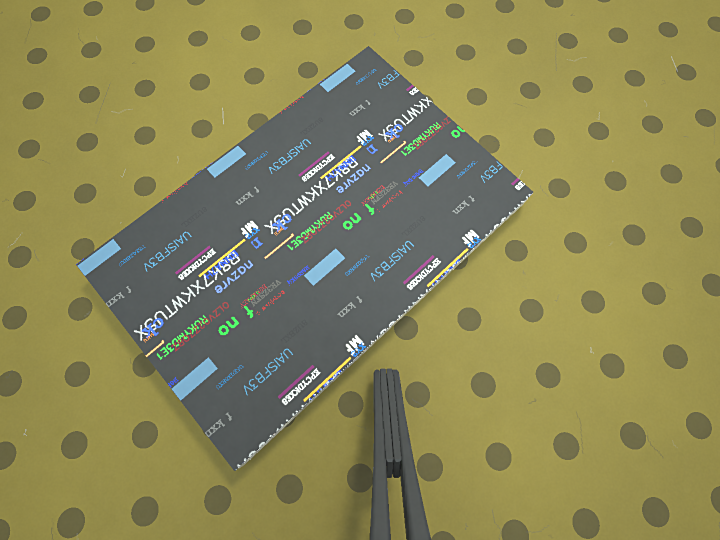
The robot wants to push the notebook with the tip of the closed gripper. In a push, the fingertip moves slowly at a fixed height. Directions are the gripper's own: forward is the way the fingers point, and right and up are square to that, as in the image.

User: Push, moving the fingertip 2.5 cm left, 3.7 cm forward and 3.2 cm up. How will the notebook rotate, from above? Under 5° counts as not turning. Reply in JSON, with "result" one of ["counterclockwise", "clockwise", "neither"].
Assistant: {"result": "neither"}
